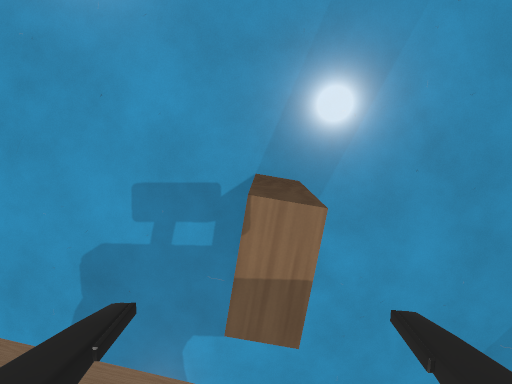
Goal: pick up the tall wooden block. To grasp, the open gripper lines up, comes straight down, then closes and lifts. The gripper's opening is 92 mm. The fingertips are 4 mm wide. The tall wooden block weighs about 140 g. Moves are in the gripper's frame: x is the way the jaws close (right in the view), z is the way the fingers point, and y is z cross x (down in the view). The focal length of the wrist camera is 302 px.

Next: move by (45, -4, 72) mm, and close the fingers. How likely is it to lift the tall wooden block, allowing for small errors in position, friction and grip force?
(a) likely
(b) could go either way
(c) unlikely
c

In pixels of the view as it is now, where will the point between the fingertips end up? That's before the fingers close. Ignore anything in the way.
(339, 242)

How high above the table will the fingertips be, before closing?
56 mm
